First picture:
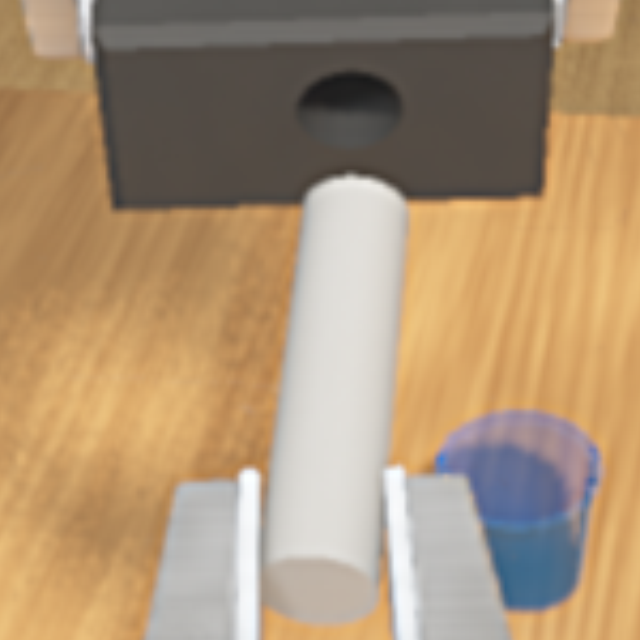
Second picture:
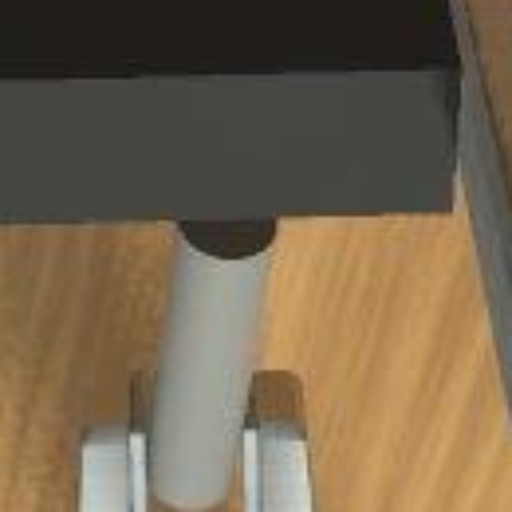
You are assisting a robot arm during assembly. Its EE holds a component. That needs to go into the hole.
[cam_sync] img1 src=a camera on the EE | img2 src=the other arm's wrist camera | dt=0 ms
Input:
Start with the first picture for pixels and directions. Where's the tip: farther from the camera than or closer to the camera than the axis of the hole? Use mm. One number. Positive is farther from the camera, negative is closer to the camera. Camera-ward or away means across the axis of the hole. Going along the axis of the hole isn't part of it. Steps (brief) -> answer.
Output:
The first picture: tip at [356, 214], hole at [349, 110]
The second picture: tip at [227, 217], hole at [224, 141]
Let g be the gap along the axis, d the offset away from the first picture's camera, and s the offset to the right in the first picture
s ≈ 0.1 mm
In the first picture it looks 9.9 mm out along the axis: 0.7 g + 0.72 d = 9.9
In the second picture it looks 7.3 mm out along the axis: 0.69 g - 0.73 d + 0.01 s = 7.3
Solving: g = 12.4 mm, d = 1.7 mm
Final answer: 1.7

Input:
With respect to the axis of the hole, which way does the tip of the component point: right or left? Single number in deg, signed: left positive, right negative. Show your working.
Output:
Tip at [356, 214]
30 mm back along its center line: [328, 479]
If it were straight, that would be at [370, 475]
The difference has a component of 42.4 px left
At about 11.84 px/mm, that's 42.4 / 11.84 = 3.6 mm
Its back end leans asin(3.6 / 30) = 7° that way, so its tip points right
Final answer: -7
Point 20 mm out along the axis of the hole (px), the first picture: [358, 261]
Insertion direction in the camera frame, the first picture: [0.00, -0.66, 0.76]
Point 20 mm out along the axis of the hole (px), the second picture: [227, 284]
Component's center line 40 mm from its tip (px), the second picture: [189, 463]
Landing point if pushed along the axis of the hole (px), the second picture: [225, 127]
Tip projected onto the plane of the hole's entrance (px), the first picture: [351, 123]

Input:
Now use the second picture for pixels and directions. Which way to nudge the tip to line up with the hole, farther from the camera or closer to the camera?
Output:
Closer

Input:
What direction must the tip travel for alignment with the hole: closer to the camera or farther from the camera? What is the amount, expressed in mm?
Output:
Closer, 1.8 mm
